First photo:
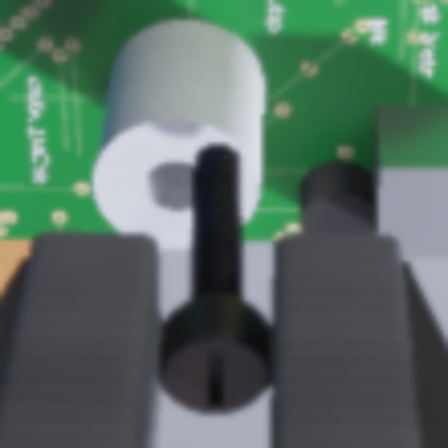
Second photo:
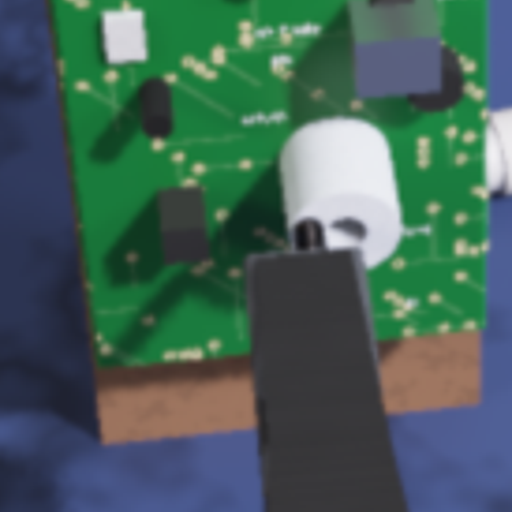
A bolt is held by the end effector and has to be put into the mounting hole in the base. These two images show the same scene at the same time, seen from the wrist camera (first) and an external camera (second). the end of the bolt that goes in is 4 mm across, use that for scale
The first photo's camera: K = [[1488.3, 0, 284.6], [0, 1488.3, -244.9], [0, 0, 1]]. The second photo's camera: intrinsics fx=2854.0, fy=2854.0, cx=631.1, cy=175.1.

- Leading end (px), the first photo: (217, 160)
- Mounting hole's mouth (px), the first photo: (176, 186)
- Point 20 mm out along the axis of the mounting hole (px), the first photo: (156, 386)
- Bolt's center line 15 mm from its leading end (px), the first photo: (216, 305)
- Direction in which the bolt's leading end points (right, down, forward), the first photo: [-0.04, -0.43, 0.90]
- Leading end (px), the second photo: (308, 228)
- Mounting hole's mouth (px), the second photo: (345, 233)
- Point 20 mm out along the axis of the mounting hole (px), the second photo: (364, 351)
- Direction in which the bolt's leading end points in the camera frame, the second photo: [-0.17, -0.64, 0.74]
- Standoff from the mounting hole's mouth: 2.2 mm
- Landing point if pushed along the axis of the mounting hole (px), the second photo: (306, 216)
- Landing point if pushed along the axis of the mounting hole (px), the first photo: (218, 141)

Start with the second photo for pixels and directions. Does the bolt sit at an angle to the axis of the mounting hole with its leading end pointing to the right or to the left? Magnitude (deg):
Unclear from this view: probably between 19° left and 9° right. I'd look again from closer, or from another side.

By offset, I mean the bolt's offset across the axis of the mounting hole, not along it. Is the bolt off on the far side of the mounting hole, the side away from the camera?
No

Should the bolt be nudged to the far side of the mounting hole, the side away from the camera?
Yes

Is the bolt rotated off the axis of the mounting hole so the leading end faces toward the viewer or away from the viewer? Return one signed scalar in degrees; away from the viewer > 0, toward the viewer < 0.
2

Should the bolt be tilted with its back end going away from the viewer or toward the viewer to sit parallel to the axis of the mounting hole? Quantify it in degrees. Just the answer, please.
2° away
